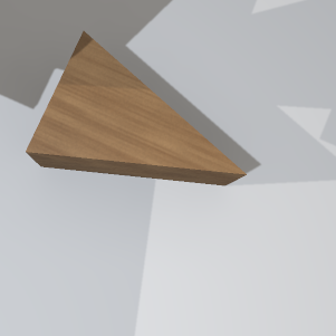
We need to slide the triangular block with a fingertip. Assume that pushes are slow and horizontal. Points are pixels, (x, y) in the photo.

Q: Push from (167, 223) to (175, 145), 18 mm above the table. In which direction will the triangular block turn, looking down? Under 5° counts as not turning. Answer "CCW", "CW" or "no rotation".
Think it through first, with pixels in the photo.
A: In the photo, it goes mostly up.
The center of mass is at (118, 129).
The push's line passes right of the center of mass.
Pushing up, right of the center of mass, turns it counterclockwise.
Answer: CCW
